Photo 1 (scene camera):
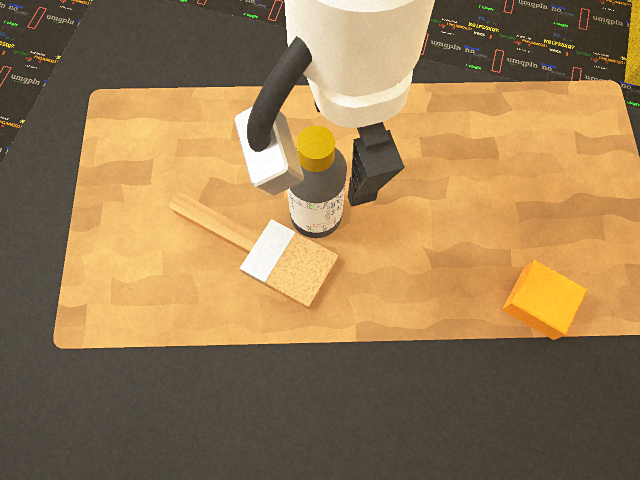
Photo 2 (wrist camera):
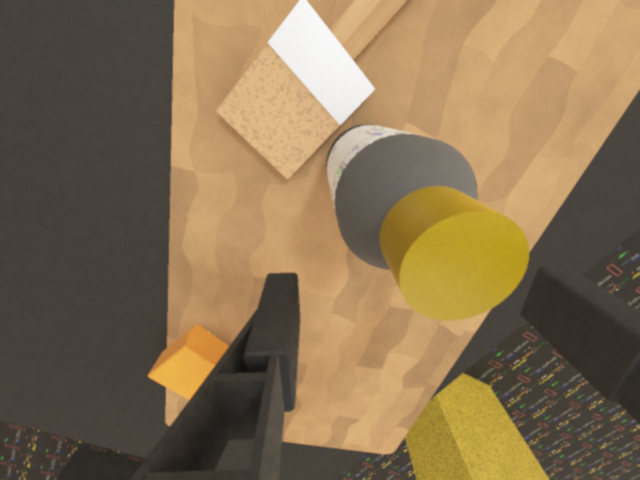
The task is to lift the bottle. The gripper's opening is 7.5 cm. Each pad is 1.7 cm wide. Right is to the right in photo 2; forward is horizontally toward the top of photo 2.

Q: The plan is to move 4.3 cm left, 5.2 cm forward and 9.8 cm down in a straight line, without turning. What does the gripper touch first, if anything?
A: The bottle
